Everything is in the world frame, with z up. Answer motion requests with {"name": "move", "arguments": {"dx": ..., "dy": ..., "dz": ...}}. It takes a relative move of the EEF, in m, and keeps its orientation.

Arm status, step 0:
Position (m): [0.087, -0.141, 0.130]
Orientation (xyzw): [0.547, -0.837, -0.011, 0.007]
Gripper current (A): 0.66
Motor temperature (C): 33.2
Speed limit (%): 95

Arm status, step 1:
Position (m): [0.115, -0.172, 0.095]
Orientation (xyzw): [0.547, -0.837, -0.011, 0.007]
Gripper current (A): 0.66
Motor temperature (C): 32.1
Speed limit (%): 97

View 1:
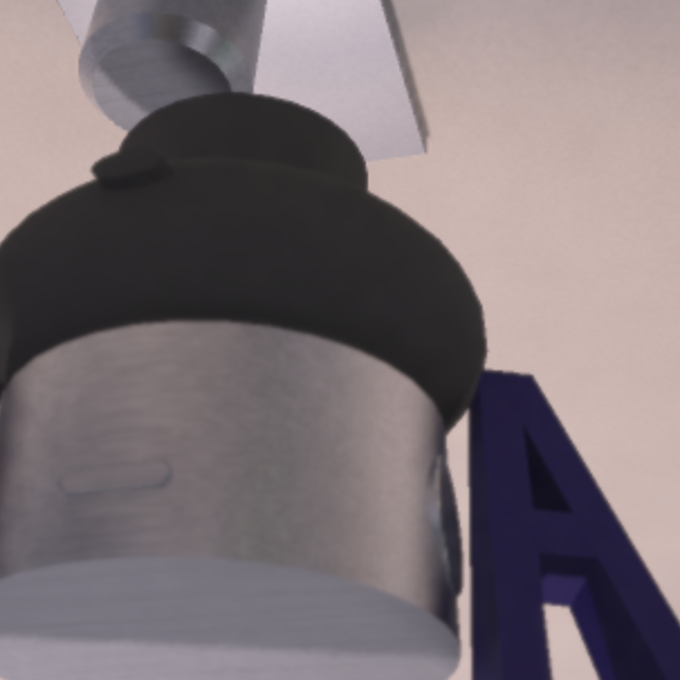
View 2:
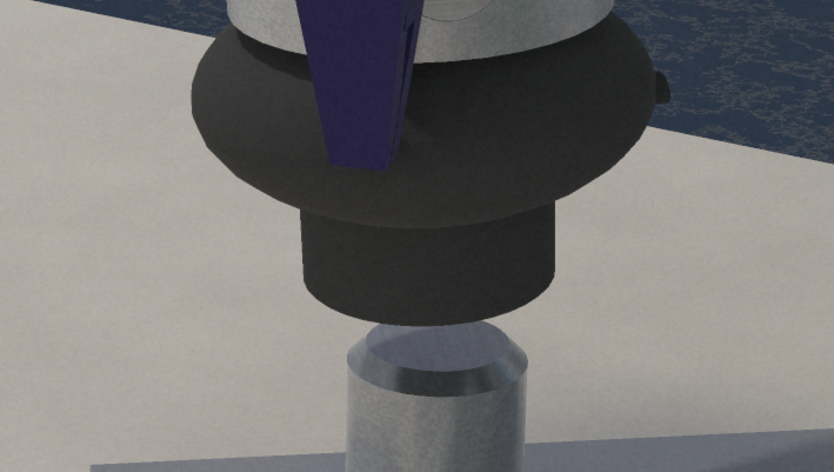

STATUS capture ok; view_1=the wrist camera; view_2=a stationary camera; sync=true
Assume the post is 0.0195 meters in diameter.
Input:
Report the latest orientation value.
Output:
[0.547, -0.837, -0.011, 0.007]
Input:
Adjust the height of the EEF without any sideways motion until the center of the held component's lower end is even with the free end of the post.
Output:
{"name": "move", "arguments": {"dx": 0.000, "dy": 0.000, "dz": -0.012}}
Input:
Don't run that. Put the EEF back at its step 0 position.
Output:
{"name": "move", "arguments": {"dx": -0.028, "dy": 0.031, "dz": 0.035}}
